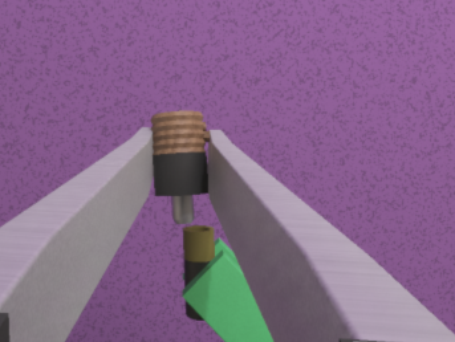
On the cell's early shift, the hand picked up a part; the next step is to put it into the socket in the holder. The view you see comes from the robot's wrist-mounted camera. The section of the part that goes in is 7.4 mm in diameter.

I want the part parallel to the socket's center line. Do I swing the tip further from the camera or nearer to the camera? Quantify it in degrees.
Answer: Further, 5.1°
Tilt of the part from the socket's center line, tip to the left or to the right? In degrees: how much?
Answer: Right, 2.0°
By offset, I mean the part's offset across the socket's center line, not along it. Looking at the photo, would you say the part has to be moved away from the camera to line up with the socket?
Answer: Yes
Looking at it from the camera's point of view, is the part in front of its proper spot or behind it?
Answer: front
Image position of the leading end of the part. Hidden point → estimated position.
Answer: [183, 222]
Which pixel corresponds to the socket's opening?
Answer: [198, 228]
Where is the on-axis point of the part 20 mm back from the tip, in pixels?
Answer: [179, 161]
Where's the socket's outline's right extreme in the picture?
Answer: [209, 228]
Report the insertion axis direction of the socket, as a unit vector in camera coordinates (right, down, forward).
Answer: [0.03, 1.00, -0.06]
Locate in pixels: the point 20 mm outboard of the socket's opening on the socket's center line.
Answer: [196, 172]
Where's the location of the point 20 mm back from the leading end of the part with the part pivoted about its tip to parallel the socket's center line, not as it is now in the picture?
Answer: [181, 161]
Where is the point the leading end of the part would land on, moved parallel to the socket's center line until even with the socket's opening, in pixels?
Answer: [184, 238]
